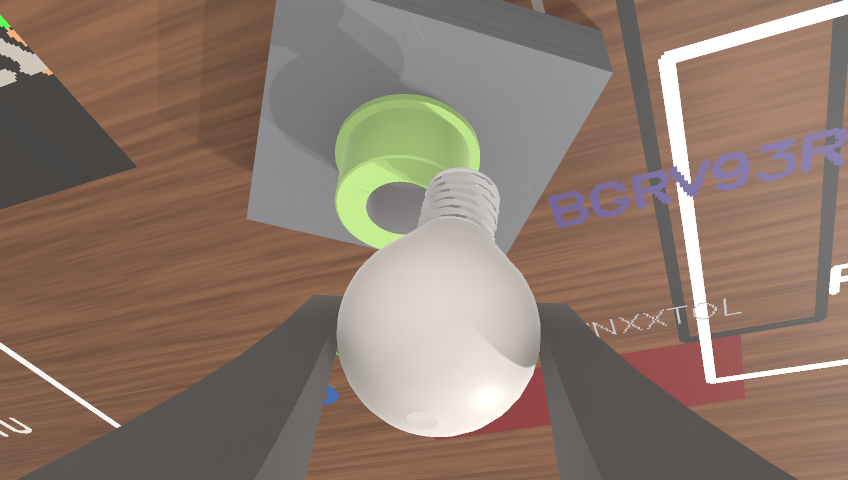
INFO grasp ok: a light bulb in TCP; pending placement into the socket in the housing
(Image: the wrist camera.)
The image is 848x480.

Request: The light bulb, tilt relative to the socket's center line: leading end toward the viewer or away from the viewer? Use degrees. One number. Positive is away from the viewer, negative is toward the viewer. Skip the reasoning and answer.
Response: +1

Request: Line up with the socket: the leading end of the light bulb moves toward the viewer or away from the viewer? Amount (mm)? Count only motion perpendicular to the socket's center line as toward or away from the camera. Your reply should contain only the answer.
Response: 8.3 mm away

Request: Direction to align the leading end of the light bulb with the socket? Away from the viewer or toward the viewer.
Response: Away

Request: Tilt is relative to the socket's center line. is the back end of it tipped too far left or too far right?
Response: left

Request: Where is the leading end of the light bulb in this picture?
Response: (463, 194)

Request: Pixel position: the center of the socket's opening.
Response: (402, 209)

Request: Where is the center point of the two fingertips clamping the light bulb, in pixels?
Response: (439, 309)

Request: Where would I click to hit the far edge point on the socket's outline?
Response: (402, 234)

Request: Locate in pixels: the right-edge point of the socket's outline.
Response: (439, 211)

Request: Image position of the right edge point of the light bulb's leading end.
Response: (499, 199)

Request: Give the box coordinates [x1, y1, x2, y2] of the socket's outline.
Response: [366, 181, 438, 234]

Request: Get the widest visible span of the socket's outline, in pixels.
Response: 73

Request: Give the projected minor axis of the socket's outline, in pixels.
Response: 52

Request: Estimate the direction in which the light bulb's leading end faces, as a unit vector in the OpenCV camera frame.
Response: [0.16, -0.70, 0.70]

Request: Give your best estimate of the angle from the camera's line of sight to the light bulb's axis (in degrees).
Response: 41

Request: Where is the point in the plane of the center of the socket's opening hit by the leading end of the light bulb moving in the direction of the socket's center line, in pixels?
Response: (463, 181)
